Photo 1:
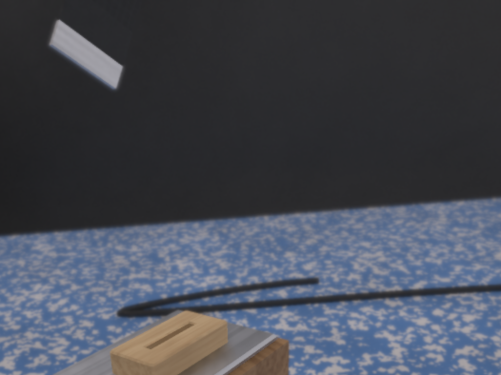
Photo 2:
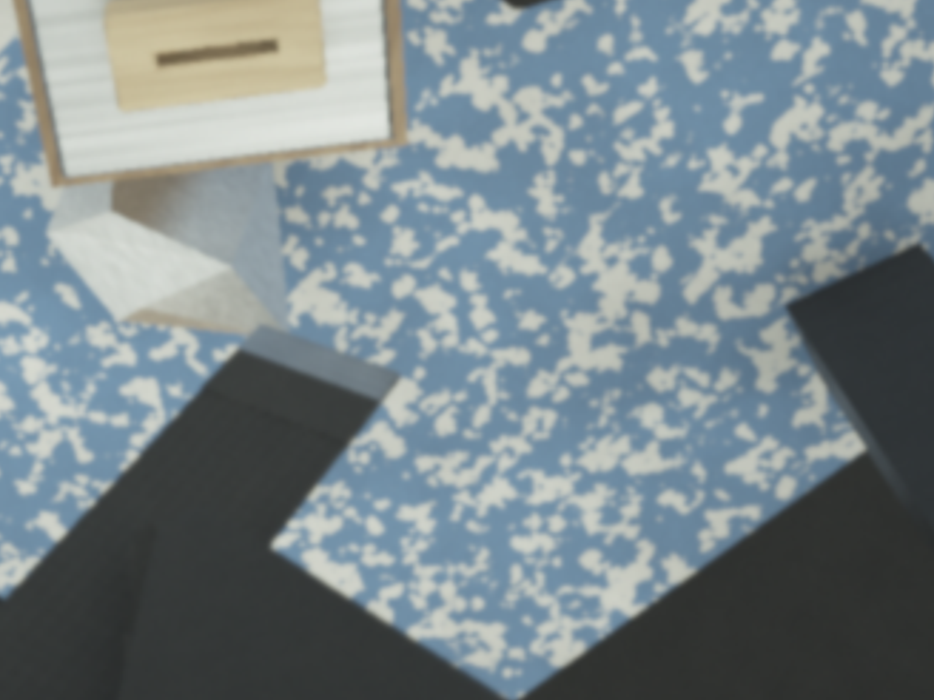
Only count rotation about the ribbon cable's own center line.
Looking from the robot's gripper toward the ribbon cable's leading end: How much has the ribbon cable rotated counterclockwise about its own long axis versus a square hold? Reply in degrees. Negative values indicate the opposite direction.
-32.2

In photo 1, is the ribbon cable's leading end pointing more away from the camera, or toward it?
Toward

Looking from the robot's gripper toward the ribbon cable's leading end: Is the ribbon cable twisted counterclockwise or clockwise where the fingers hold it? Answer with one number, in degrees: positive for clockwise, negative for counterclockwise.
32.2
